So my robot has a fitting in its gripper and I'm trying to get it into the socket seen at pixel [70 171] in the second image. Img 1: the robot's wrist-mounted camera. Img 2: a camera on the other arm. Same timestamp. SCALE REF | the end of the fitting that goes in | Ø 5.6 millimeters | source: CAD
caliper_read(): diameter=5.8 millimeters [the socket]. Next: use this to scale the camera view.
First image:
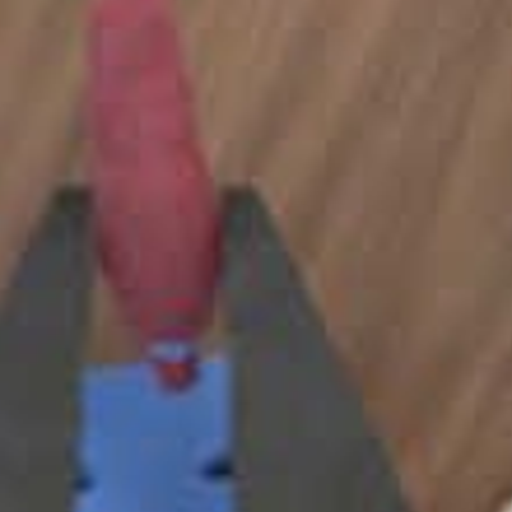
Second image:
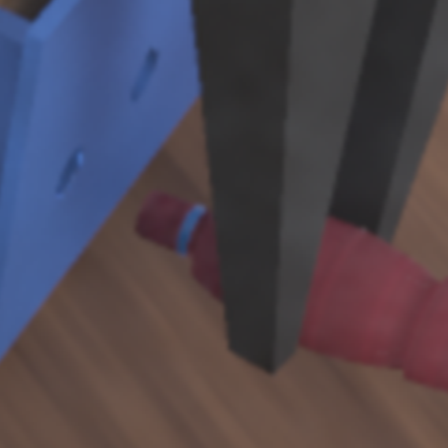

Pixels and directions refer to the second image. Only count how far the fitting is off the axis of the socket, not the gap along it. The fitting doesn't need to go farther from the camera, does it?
No, it doesn't.
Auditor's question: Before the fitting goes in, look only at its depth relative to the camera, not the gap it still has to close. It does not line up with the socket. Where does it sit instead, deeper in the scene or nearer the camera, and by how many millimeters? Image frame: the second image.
Deeper in the scene, 6.2 mm
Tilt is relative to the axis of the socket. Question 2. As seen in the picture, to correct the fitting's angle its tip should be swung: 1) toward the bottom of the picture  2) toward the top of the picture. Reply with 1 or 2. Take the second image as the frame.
2
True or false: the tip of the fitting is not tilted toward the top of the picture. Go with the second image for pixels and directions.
True
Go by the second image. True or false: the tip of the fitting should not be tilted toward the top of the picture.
False
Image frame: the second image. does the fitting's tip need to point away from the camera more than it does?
no
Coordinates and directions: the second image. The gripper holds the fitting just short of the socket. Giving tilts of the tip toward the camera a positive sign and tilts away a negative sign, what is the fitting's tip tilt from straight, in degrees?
-6°
